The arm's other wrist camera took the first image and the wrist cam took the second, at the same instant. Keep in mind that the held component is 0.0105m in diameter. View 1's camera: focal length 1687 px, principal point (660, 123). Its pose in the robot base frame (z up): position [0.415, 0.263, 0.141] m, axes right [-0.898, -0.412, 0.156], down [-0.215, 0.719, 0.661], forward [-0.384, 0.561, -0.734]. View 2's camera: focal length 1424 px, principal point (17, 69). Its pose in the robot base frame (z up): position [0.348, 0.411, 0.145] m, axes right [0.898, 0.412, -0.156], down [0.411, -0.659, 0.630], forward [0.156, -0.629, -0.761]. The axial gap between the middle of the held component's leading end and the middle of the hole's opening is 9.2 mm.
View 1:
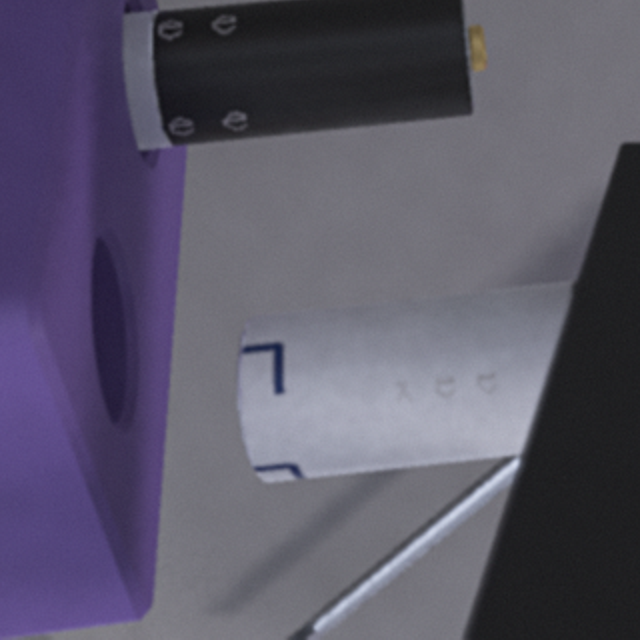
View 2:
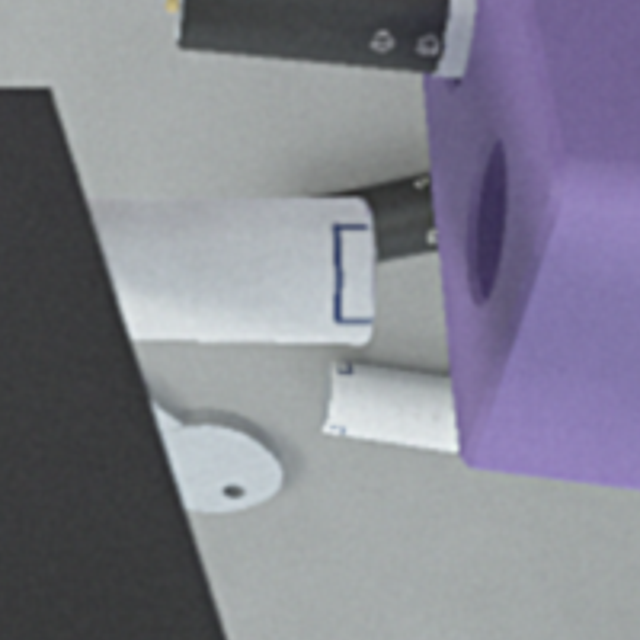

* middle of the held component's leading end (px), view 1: (256, 398)
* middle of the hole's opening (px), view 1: (115, 329)
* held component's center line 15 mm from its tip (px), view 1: (491, 373)
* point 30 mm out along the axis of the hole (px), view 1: (569, 276)
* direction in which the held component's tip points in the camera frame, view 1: [-0.99, 0.11, -0.02]
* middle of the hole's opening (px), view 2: (485, 218)
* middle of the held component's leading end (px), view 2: (367, 270)
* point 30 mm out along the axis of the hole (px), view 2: (96, 176)
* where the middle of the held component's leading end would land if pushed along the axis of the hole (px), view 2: (495, 285)
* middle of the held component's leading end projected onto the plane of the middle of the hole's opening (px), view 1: (107, 416)
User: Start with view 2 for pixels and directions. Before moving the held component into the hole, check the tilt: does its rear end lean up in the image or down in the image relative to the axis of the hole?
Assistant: down
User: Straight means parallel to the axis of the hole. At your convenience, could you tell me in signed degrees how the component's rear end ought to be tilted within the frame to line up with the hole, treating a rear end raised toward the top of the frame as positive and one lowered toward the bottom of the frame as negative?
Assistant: +6°
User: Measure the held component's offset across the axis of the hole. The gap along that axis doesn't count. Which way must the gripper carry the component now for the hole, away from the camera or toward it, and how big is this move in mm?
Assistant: Away from the camera, 5.2 mm.
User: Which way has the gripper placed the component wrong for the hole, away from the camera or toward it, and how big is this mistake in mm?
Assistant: Toward the camera, 5.2 mm.
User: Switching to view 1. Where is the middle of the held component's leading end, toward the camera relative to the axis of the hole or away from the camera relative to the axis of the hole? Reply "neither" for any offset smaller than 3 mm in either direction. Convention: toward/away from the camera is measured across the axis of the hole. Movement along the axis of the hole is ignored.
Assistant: toward
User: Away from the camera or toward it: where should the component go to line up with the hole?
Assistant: Away from it
